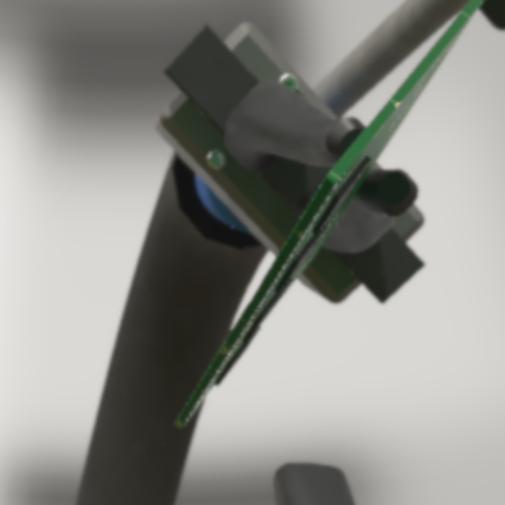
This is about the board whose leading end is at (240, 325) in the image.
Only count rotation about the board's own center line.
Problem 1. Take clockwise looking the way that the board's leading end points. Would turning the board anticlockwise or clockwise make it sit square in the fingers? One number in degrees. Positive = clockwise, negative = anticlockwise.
-17
